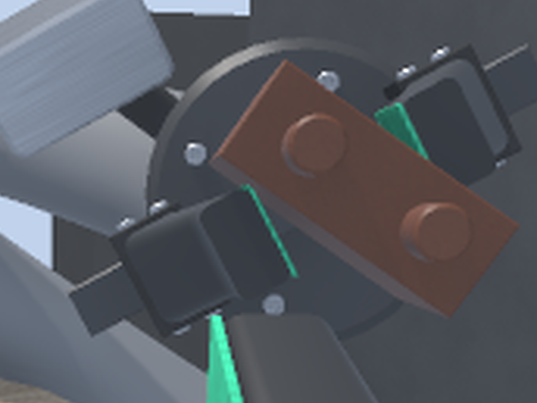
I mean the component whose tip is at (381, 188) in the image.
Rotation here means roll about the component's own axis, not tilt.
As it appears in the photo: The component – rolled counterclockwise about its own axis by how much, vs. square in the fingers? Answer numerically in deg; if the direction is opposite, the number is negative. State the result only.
27
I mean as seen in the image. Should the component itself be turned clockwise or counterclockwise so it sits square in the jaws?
Clockwise
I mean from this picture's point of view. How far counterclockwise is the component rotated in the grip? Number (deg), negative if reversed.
27
